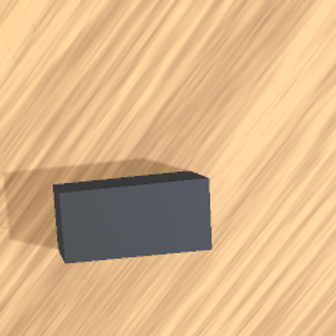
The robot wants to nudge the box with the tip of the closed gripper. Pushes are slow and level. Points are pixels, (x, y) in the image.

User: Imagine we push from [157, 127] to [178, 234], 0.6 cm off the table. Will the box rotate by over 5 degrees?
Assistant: Yes
